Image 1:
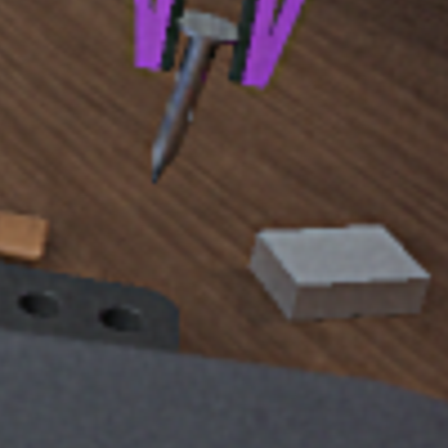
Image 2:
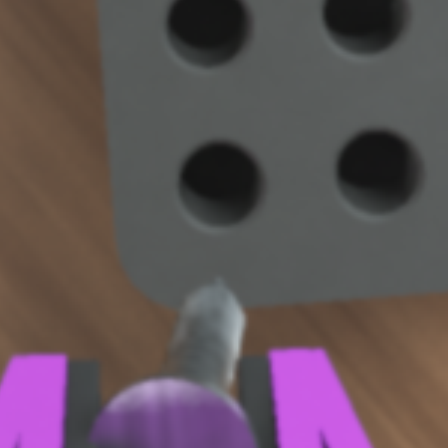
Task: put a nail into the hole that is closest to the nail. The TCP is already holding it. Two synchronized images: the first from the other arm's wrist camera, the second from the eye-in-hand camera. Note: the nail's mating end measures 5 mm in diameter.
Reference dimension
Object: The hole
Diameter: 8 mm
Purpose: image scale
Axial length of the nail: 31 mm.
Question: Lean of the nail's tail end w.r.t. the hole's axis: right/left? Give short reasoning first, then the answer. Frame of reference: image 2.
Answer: Tip at [220, 283]
20 mm back along its center line: [191, 393]
If it were straight, that would be at [230, 373]
The difference has a component of 39.3 px left
At about 14.62 px/mm, that's 39.3 / 14.62 = 2.7 mm
Its tail end leans asin(2.7 / 20) = 8° that way, so its tip points right
So: left
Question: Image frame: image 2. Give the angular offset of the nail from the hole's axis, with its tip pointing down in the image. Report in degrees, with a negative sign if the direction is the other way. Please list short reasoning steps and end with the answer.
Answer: Tip at [220, 283]
20 mm back along its center line: [191, 393]
If it were straight, that would be at [230, 373]
The difference has a component of 20.8 px down in the image
At about 14.92 px/mm, that's 20.8 / 14.92 = 1.4 mm
Its tail end leans asin(1.4 / 20) = 4° that way, so its tip points up in the image
So: -4
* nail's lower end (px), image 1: [153, 182]
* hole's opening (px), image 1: [122, 317]
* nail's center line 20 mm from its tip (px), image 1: [189, 81]
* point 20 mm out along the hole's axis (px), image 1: [139, 226]
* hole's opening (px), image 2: [219, 186]
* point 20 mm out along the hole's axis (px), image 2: [228, 247]
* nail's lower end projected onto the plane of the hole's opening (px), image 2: [209, 187]
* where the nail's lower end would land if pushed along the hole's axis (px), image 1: [127, 318]
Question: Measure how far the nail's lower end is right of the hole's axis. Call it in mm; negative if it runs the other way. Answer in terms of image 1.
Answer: 1.0
